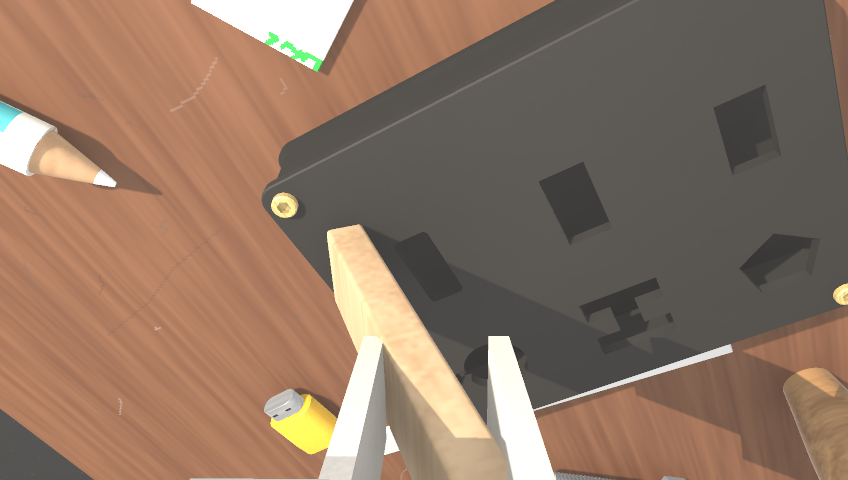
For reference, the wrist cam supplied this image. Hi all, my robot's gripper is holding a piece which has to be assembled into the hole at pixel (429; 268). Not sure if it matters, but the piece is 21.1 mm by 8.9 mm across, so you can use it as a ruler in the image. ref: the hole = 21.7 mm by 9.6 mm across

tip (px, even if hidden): (347, 263)
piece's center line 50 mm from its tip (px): (413, 391)
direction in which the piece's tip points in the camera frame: [-0.35, -0.43, 0.83]
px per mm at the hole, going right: 3.9
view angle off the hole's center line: 38°
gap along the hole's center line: 2.6 mm
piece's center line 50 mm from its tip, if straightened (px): (318, 429)
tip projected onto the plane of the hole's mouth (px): (348, 256)
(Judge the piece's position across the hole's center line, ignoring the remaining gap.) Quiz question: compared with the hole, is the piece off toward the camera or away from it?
Toward it
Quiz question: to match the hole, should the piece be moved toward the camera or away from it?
Away from it
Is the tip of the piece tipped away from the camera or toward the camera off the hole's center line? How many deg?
away, 10°
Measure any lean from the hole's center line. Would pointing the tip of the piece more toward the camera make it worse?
No
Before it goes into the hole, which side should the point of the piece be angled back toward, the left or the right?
It should be angled back toward the right.
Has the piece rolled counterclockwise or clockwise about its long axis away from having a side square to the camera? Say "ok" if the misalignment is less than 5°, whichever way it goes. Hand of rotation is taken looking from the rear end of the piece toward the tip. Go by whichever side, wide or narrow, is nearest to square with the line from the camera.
clockwise
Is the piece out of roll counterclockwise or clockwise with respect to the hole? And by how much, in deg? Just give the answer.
clockwise, 28°
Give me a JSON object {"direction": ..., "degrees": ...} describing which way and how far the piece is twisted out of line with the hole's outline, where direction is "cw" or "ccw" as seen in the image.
{"direction": "cw", "degrees": 28}
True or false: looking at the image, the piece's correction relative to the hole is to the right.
True
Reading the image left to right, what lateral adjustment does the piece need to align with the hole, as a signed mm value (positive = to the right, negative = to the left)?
+20.7 mm
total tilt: 22°
